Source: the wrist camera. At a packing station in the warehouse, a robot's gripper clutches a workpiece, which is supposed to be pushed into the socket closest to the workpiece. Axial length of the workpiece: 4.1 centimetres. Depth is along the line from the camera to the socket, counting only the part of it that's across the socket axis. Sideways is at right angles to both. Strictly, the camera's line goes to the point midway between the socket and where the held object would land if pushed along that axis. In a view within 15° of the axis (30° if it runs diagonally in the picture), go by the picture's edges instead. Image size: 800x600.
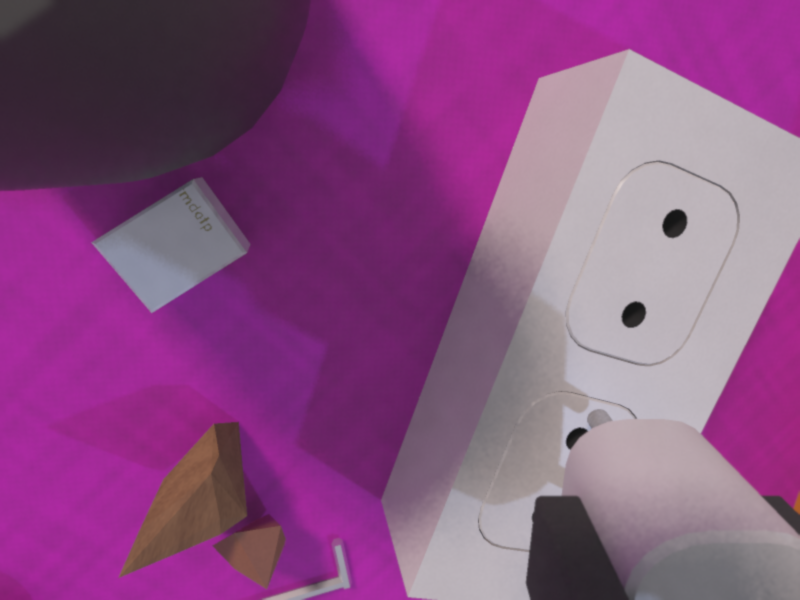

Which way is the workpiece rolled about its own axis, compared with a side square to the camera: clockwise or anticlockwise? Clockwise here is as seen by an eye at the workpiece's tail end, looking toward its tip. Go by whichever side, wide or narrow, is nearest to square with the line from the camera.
Clockwise

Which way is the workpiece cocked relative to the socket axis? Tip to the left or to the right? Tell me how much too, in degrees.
Right, 12 deg

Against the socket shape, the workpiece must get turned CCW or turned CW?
CW

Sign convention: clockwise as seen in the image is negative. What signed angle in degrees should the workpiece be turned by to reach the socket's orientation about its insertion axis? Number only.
-20

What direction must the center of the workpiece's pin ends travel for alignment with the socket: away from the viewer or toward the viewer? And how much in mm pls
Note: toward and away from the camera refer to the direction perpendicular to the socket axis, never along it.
Away, 0.9 mm

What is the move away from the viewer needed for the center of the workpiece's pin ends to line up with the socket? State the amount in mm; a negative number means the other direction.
+0.9

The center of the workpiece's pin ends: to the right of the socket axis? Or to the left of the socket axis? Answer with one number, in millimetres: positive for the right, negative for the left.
+7.9
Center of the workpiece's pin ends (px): (590, 456)
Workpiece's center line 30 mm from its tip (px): (663, 581)
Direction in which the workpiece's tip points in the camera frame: [0.00, -0.34, 0.94]
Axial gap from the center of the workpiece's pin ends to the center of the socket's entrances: 2.0 mm
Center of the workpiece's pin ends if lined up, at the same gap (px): (565, 483)
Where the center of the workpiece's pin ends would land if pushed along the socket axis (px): (585, 450)
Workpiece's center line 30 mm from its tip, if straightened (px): (705, 568)
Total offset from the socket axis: 7.9 mm
